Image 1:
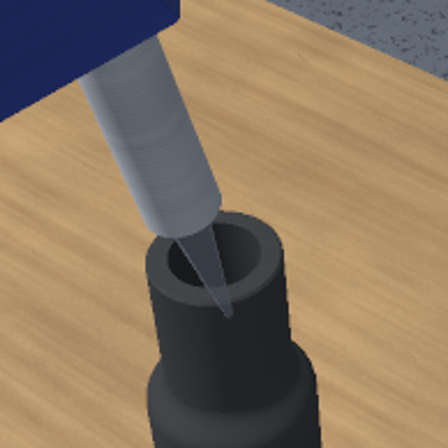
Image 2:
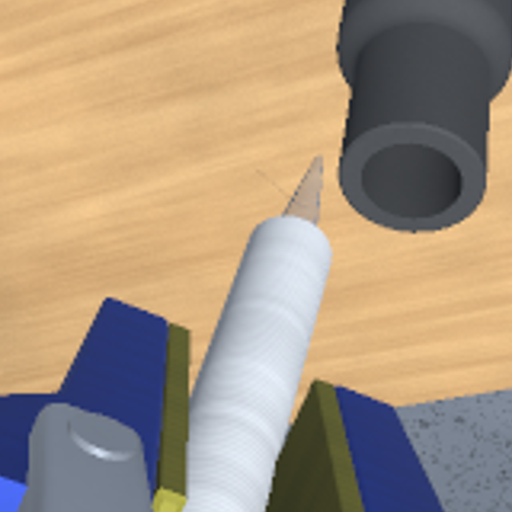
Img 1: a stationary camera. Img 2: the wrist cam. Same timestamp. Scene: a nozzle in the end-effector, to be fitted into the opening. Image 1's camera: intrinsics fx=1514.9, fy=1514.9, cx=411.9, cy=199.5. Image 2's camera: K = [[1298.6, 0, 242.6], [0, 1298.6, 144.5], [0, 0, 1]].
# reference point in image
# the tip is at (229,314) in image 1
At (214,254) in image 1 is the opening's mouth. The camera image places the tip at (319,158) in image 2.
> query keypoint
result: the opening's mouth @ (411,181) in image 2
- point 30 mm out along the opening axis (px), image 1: (191,76)
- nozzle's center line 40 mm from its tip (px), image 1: (135,99)
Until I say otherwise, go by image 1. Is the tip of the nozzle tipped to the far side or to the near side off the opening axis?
far side
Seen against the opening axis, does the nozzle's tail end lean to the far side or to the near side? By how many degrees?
near side, 6°
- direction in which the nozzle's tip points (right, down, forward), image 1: [0.17, 0.65, 0.74]
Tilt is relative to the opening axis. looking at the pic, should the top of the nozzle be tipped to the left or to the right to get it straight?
right
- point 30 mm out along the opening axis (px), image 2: (392,365)
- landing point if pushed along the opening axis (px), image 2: (319,156)
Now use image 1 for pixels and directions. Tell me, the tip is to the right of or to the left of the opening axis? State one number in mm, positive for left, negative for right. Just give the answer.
-0.9
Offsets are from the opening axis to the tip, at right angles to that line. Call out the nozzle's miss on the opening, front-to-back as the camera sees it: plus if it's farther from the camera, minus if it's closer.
-12.0 mm
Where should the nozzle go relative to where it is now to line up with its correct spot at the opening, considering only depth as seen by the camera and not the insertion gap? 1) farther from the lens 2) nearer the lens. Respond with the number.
1
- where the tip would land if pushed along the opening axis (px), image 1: (229,315)
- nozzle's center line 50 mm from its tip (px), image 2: (236,418)
